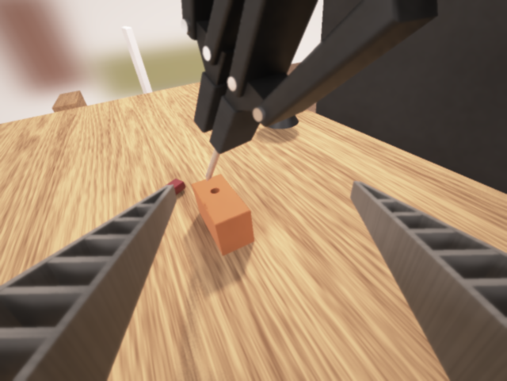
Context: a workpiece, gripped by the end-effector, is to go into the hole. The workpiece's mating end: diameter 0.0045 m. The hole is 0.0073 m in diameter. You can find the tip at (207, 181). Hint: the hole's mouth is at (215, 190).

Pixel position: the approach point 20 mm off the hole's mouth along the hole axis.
(209, 167)
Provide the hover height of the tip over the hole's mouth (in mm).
10.9
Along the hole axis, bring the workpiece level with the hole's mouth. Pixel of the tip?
(210, 193)
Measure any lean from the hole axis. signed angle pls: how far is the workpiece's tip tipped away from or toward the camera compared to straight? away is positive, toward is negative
+30°
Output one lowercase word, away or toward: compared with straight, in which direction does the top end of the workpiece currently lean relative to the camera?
toward
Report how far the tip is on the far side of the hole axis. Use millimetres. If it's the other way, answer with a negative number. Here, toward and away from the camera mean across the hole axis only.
-1.6
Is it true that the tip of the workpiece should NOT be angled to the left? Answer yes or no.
yes
